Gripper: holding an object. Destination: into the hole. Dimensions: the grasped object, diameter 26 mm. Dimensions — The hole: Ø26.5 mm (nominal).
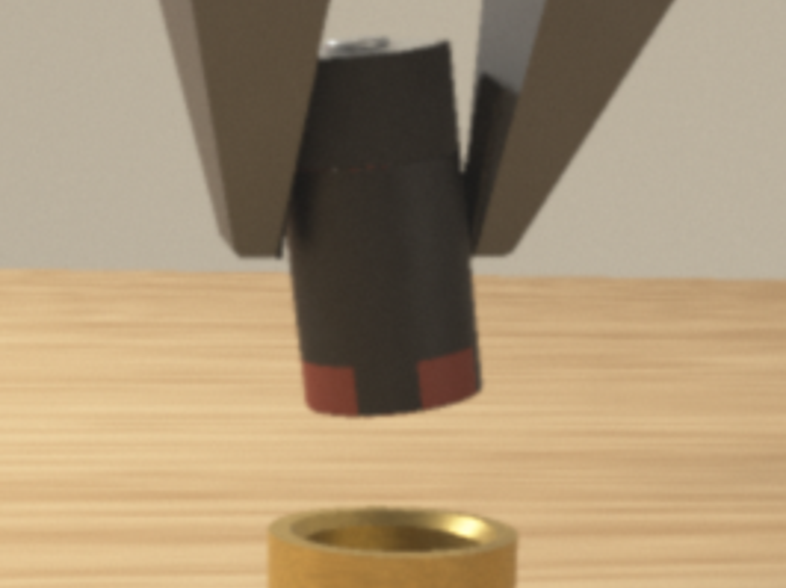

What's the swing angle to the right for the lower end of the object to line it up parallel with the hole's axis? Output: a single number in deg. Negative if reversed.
-7
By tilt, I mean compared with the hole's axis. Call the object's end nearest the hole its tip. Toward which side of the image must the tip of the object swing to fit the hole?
Left
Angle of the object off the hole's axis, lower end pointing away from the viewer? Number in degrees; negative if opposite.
+4
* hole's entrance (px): (393, 530)
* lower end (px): (394, 397)
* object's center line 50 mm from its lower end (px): (357, 48)
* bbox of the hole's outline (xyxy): [303, 512, 483, 549]
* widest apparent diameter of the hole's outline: 180 px
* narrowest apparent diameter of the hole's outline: 37 px
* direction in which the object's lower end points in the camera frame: [0.09, 0.95, 0.28]
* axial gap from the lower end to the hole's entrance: 20 mm
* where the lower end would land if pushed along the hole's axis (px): (390, 528)
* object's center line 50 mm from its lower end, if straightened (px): (404, 46)
